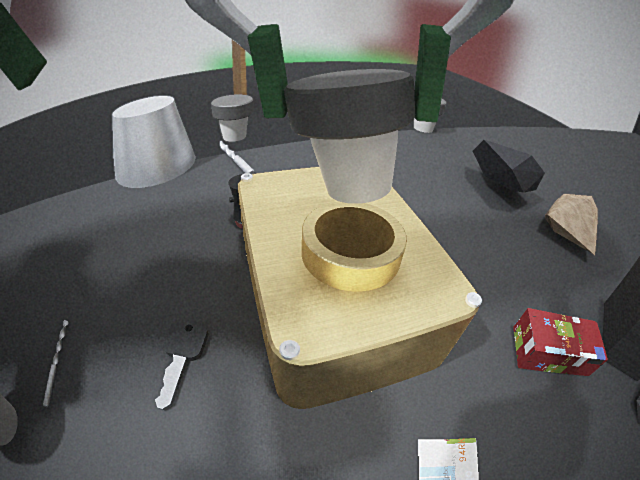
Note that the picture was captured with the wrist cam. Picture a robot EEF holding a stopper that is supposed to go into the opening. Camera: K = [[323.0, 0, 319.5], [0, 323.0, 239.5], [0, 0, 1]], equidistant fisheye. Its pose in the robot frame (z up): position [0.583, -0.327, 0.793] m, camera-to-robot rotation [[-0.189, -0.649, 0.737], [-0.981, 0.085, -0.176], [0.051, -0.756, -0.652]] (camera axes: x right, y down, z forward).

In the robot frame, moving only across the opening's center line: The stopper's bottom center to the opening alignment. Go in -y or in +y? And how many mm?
+y, 2 mm
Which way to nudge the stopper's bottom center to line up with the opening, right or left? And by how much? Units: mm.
Right, 1 mm
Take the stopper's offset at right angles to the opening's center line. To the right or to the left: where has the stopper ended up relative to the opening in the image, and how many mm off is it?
To the left, 1 mm
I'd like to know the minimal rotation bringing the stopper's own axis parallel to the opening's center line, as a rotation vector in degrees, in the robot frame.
[10, -7, 0]
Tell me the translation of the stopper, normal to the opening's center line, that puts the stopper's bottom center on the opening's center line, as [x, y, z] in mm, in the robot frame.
[-7.1, 2.0, 0.0]
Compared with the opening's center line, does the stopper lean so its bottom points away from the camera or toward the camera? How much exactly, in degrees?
Toward, 3 degrees
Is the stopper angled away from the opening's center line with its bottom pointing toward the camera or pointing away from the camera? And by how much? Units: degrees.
Toward, 3 degrees
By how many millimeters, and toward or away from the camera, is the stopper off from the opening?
7 mm away from the camera.
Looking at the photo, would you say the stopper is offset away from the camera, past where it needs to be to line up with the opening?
Yes
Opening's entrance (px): [355, 230]
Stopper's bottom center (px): [359, 187]
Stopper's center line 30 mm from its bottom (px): [351, 106]
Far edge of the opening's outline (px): [358, 207]
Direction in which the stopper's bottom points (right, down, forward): [0.14, 0.80, 0.58]
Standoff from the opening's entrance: 14 mm
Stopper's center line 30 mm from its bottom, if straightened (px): [369, 108]
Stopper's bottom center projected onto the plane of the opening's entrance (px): [354, 218]
